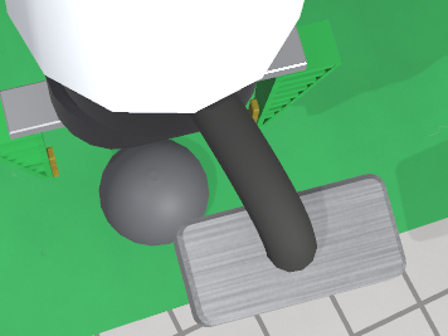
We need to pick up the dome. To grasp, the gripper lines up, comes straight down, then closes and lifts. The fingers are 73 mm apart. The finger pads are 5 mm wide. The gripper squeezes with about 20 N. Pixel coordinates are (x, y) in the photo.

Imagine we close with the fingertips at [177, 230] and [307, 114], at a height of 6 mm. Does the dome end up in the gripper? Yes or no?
No
